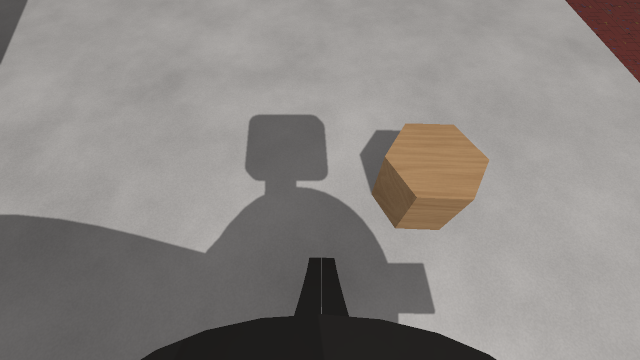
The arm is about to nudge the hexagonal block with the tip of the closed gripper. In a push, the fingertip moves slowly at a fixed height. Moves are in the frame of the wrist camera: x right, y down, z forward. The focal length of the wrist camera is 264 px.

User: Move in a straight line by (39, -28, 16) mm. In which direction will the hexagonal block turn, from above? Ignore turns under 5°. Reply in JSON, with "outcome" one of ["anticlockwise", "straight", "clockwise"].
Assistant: {"outcome": "straight"}
